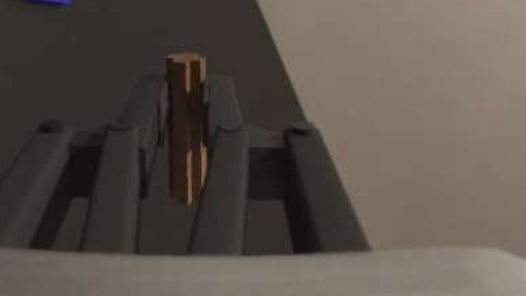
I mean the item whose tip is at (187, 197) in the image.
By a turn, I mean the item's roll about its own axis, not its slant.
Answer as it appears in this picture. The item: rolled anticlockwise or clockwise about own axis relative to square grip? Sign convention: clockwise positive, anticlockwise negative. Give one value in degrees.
19
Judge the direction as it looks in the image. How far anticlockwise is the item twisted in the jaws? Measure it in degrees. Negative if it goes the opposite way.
-19
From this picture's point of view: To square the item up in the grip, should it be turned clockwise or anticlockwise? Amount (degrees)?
19 degrees anticlockwise
